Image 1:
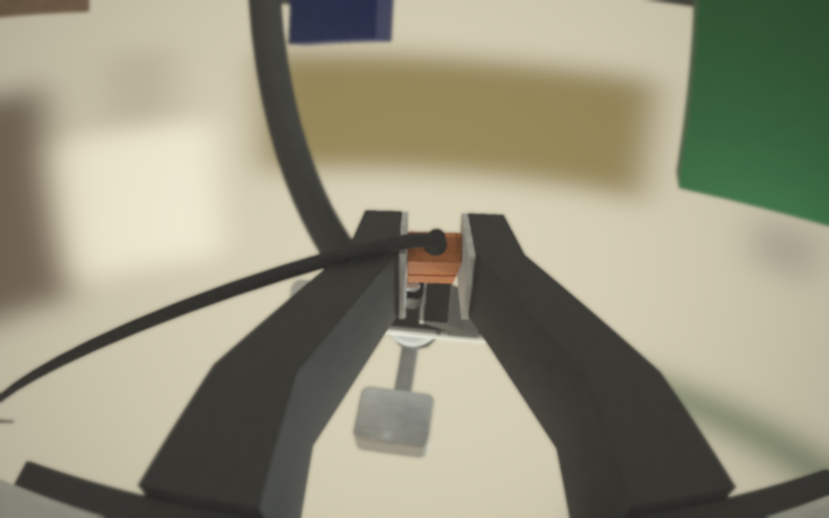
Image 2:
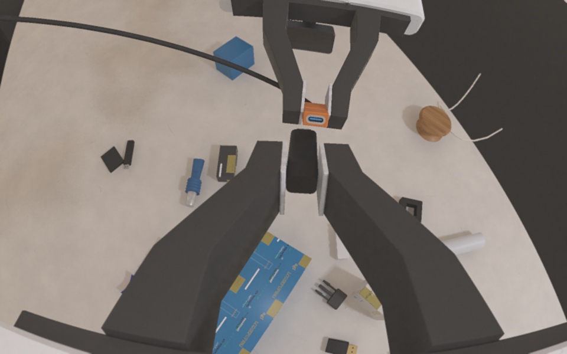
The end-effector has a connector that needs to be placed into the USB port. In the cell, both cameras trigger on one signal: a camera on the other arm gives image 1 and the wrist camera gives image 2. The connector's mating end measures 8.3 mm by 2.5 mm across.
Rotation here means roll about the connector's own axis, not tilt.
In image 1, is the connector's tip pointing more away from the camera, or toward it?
Toward

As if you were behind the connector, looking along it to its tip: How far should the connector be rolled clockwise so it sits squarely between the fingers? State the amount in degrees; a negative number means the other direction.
0

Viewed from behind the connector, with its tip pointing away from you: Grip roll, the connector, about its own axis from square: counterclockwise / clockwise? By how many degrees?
0 degrees
